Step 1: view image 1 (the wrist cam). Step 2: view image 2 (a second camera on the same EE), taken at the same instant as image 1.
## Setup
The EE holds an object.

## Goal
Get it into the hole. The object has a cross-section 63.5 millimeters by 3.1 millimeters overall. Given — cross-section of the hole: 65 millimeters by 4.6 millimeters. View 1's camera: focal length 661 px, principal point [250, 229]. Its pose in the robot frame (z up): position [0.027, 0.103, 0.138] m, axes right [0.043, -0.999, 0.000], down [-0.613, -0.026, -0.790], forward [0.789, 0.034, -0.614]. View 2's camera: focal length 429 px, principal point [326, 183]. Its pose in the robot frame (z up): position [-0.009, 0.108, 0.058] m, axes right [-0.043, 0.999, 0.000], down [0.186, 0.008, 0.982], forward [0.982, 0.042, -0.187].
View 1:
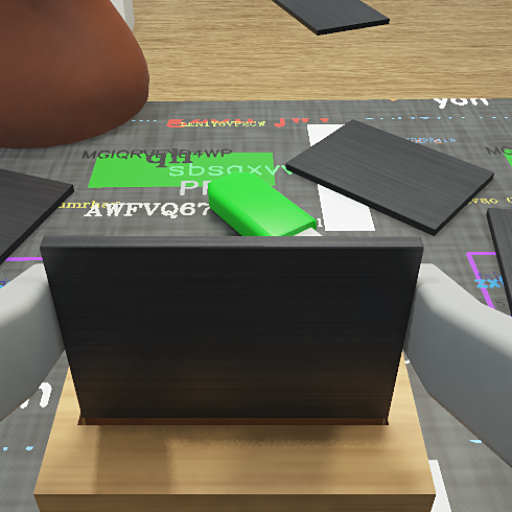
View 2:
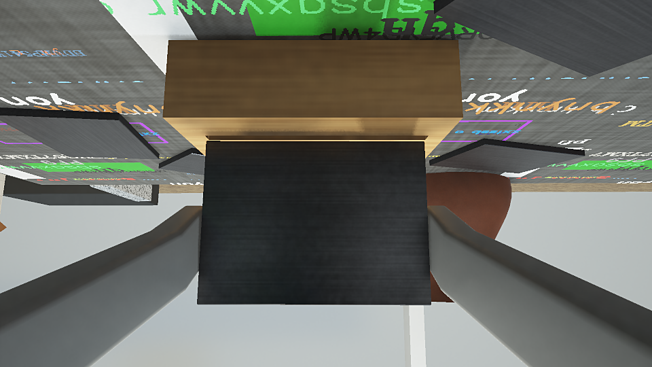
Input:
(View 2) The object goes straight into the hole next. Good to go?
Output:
Yes. It's lined up and straight, so slide it straight in.
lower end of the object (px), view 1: [235, 412]
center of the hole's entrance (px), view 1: [233, 415]
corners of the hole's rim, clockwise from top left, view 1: [81, 407], [385, 407], [389, 425], [77, 425]
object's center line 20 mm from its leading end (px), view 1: [234, 347]
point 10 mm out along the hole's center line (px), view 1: [232, 385]
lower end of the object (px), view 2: [315, 142]
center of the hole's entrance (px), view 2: [316, 137]
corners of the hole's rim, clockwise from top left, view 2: [204, 135], [428, 135], [425, 140], [208, 140]
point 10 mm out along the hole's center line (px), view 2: [316, 170]
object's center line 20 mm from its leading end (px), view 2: [314, 209]
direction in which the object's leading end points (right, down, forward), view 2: [0.00, -0.98, 0.19]
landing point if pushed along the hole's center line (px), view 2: [315, 137]
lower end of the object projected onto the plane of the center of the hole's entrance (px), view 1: [235, 416]
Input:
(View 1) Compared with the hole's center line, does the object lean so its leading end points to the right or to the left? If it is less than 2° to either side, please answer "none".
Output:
none
